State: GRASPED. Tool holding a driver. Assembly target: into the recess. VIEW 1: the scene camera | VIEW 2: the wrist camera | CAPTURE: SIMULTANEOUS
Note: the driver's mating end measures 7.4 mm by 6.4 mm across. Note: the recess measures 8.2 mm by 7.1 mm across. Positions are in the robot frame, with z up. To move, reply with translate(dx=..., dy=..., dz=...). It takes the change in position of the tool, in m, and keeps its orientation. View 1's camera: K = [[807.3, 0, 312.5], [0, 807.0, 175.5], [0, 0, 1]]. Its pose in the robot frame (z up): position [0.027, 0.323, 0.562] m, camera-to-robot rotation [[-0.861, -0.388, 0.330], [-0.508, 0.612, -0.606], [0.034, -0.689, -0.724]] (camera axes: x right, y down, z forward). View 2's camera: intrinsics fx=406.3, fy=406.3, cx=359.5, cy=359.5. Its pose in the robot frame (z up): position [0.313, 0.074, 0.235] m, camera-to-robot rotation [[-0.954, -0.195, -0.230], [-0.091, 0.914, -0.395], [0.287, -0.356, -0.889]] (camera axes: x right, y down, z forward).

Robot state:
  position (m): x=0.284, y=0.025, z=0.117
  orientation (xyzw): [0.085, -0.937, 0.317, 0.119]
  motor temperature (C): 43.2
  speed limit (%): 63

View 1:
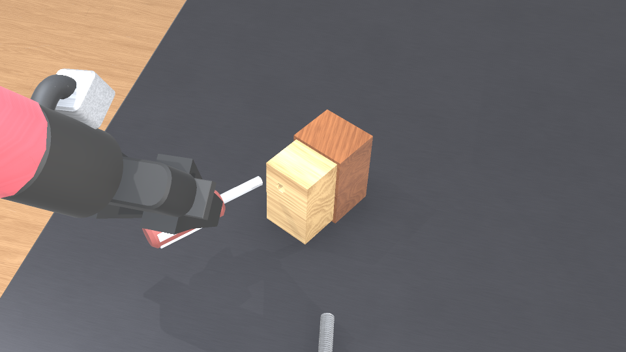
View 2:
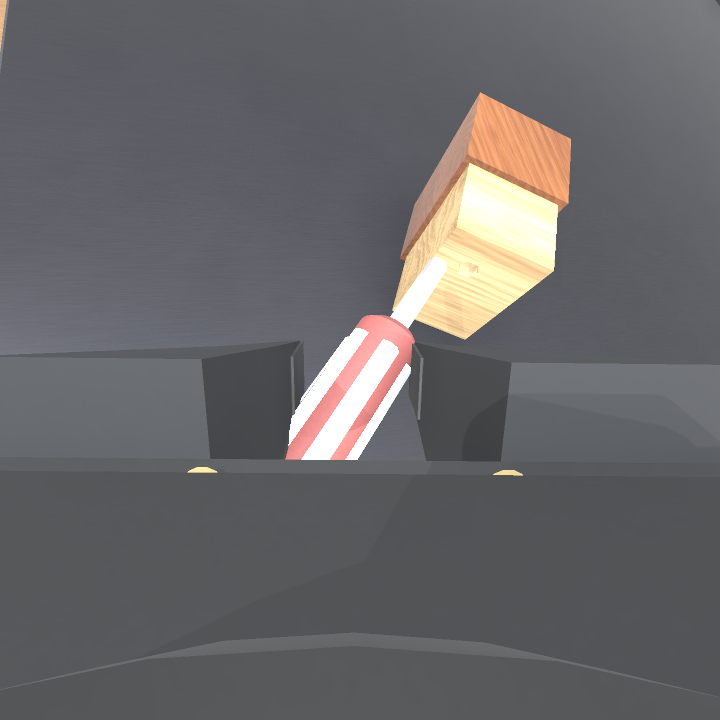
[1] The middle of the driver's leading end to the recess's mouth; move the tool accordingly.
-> translate(dx=-0.015, dy=-0.005, dz=-0.004)
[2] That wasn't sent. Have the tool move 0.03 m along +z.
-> translate(dx=0.000, dy=0.000, dz=0.030)
